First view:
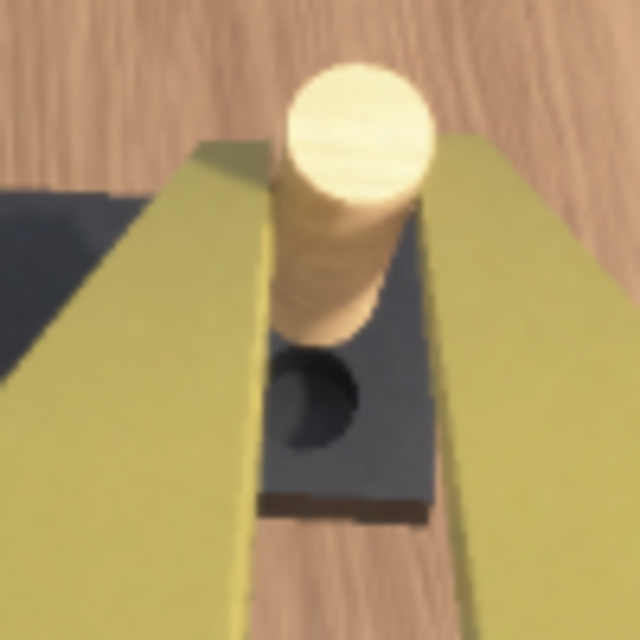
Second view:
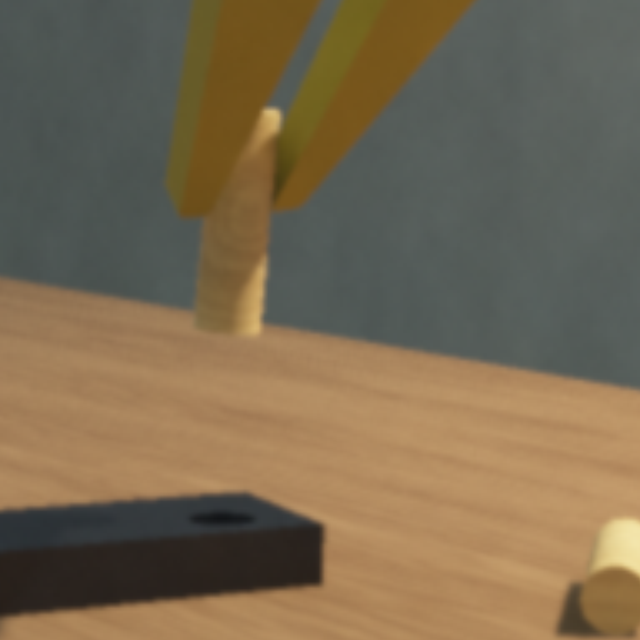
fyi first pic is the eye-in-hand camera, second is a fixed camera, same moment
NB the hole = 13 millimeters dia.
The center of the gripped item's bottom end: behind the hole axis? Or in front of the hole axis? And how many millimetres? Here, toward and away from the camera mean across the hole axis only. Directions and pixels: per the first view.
Behind, 0.1 mm
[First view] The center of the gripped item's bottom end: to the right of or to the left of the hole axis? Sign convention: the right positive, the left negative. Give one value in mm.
0.2
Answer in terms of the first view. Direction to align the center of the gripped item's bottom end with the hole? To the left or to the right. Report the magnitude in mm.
Left, 0.2 mm
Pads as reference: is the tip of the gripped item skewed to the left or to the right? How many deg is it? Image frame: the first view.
Left, 6°
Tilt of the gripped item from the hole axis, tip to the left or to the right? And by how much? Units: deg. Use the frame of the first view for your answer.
Left, 4°
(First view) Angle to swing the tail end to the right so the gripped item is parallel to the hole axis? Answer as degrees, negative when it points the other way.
-4
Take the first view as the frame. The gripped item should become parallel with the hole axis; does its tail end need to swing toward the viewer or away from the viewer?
Away
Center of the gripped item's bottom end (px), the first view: (315, 287)
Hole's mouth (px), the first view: (304, 396)
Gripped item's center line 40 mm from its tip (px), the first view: (357, 142)
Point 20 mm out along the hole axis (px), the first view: (309, 341)
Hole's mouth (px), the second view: (222, 518)
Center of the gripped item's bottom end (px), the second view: (226, 329)
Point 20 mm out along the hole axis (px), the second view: (224, 415)
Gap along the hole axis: 36.4 mm
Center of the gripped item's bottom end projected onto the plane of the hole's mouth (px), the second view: (223, 518)
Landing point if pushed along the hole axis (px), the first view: (306, 396)
